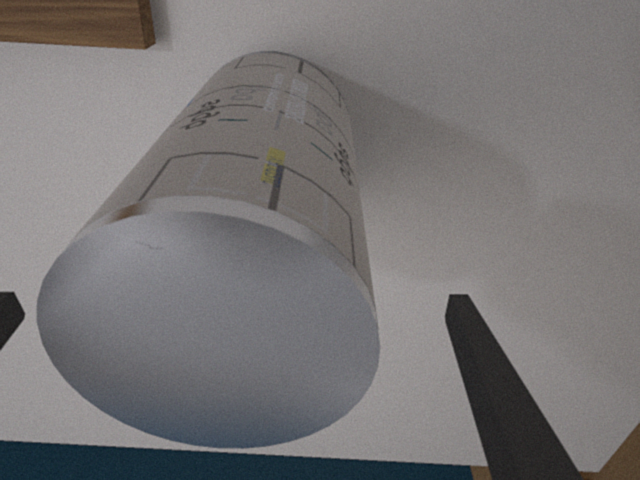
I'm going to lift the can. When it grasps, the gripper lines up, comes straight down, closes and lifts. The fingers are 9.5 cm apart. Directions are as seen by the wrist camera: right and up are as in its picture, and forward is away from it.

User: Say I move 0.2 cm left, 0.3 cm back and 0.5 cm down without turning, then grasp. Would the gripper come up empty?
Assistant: No.

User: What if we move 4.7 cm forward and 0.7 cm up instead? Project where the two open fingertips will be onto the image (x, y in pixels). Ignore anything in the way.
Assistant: [116, 262] and [405, 263]

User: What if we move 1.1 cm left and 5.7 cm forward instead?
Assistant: [98, 279] and [368, 281]

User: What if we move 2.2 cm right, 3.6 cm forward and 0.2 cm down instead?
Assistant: [171, 291] and [484, 293]

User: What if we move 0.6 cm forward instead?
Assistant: [36, 298] and [438, 301]

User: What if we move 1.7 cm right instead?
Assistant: [96, 302] and [523, 305]

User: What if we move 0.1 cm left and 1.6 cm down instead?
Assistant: [16, 374] and [443, 377]

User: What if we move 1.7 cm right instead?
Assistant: [95, 302] and [523, 305]
